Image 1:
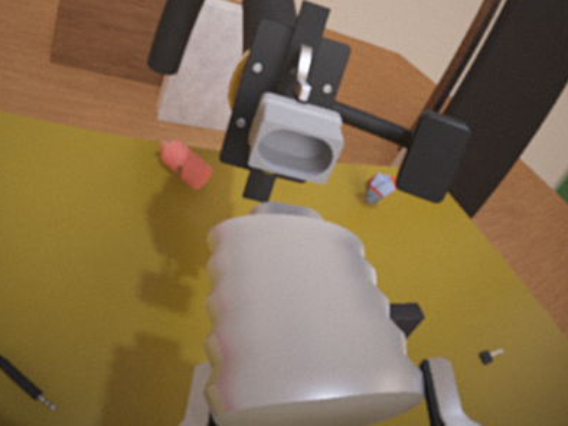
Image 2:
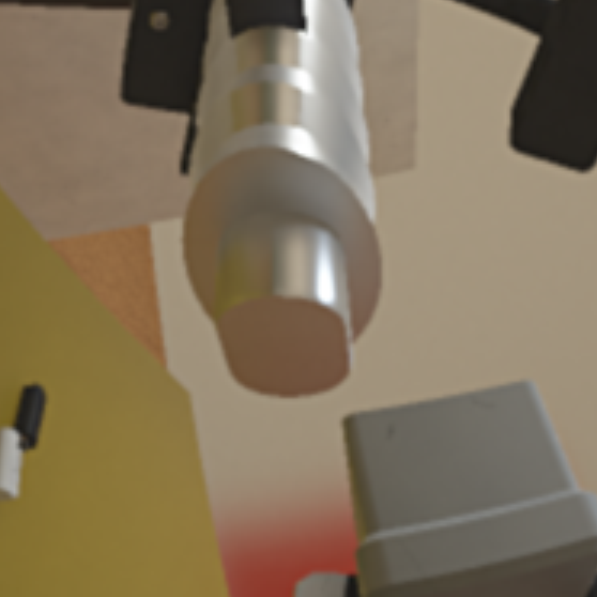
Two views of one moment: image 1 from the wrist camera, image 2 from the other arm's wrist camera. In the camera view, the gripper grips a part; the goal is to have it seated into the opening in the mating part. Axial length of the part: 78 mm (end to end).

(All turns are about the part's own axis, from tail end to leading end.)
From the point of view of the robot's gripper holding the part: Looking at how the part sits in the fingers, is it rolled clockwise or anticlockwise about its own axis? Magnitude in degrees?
Clockwise, 19°
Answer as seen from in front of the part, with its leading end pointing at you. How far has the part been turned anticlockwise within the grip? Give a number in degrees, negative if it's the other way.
19
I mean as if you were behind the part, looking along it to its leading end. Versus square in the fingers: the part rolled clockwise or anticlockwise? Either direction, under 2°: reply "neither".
Clockwise
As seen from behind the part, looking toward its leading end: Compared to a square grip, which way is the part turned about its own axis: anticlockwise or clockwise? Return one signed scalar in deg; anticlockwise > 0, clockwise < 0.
-19
